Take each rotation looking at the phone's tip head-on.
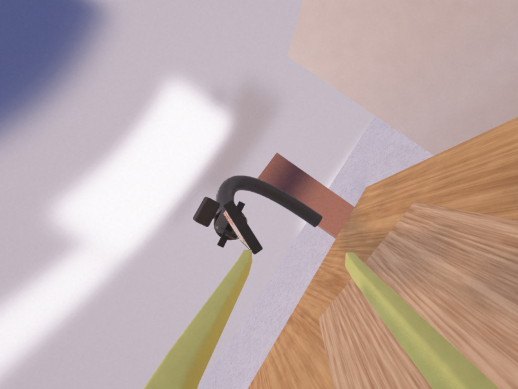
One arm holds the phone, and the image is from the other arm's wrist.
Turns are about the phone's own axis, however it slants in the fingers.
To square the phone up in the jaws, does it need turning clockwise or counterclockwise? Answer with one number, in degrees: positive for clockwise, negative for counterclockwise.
-31

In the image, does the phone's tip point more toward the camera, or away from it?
toward
